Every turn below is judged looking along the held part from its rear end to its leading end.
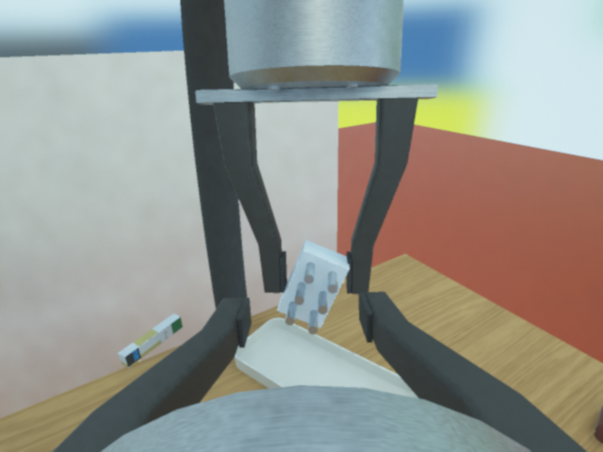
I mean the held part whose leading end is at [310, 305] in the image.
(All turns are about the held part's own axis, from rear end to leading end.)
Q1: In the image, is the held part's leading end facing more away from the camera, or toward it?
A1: toward
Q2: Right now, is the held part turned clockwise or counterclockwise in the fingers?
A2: counterclockwise
